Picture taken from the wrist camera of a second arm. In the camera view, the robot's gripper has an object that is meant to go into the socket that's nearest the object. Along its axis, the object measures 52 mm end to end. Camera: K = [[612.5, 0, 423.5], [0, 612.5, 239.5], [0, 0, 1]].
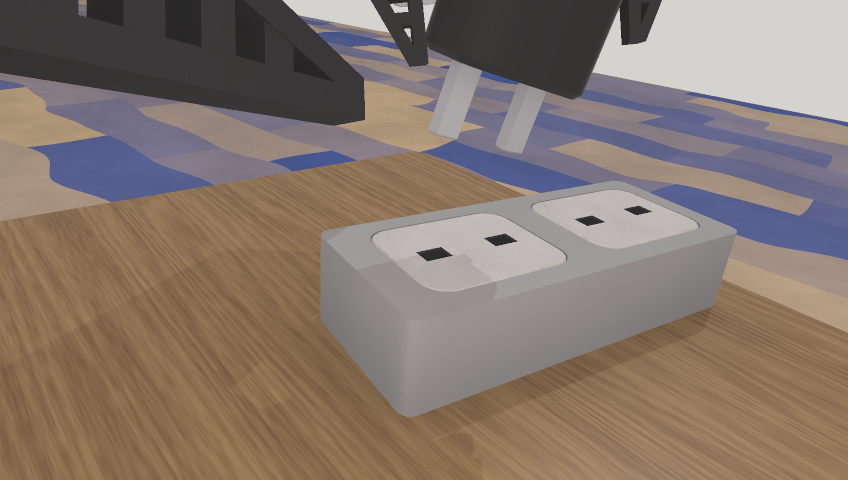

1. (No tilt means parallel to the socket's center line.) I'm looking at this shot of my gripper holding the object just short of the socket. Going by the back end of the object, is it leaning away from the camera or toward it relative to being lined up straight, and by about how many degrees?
Away from the camera, 7°
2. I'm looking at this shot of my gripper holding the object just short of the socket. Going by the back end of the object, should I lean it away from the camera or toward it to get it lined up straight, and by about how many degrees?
Toward the camera, 7°
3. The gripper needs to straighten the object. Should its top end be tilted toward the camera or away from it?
toward
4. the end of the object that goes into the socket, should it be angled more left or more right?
right
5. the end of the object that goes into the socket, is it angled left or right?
left
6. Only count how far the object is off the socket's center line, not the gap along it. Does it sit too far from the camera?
Yes.
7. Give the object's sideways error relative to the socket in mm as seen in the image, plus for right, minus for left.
-1.2 mm
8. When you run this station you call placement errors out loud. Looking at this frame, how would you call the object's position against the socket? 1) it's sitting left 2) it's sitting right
1
